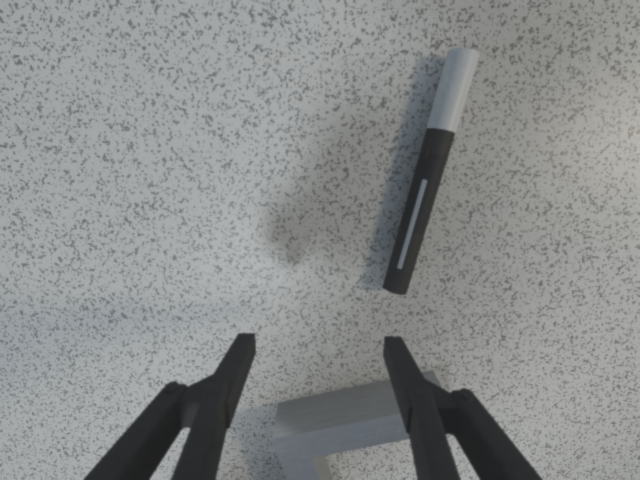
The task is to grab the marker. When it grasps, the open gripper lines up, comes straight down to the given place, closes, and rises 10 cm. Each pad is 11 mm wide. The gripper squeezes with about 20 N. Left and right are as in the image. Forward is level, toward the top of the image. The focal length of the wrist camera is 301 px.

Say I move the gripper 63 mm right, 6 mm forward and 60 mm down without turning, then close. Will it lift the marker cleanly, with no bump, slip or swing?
Yes

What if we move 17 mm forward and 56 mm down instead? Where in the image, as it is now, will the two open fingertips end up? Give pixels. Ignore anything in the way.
[273, 268] and [368, 270]

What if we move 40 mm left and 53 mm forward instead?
[155, 234] and [295, 237]

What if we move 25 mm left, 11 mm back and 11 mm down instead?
[212, 348] and [329, 350]

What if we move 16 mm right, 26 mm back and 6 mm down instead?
[292, 381] and [409, 384]
